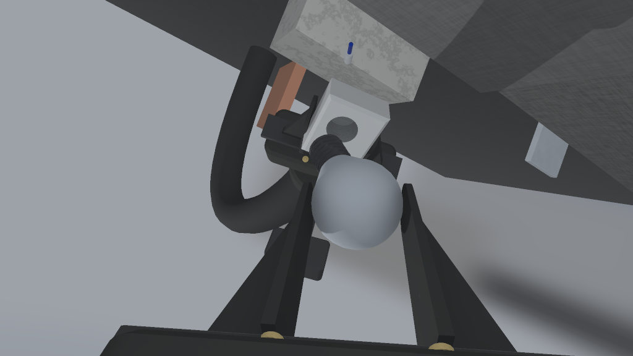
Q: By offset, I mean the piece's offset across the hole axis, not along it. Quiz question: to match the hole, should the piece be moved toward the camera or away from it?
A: Away from it
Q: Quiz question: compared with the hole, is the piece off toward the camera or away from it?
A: Toward it
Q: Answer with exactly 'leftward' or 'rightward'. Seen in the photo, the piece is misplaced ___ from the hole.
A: leftward
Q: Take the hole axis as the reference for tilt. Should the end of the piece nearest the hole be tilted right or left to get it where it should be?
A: right
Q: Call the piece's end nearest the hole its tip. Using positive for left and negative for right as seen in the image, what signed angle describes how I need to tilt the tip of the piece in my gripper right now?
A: -23°
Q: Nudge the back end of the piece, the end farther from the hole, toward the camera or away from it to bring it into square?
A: Away from it
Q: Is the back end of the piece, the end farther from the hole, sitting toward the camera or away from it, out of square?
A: Toward the camera
